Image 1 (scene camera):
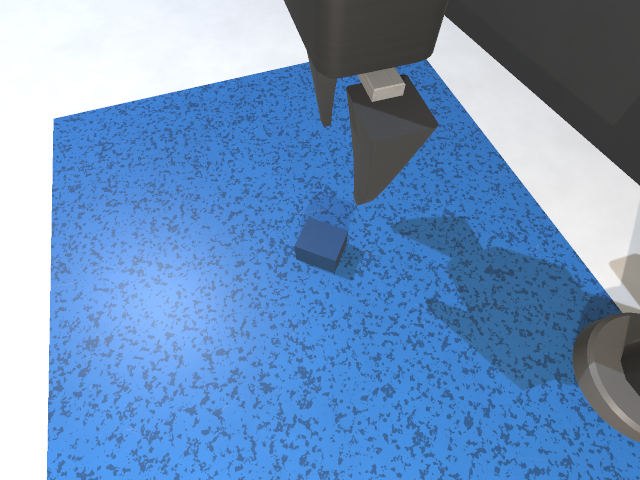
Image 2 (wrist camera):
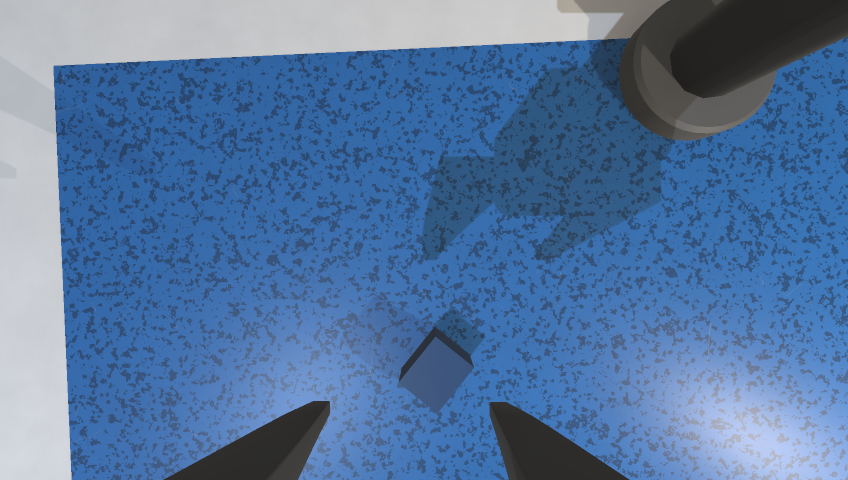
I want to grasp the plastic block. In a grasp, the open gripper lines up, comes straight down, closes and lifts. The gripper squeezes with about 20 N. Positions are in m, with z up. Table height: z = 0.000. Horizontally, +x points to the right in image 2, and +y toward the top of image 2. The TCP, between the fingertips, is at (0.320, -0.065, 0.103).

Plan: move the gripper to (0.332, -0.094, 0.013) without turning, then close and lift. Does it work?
No
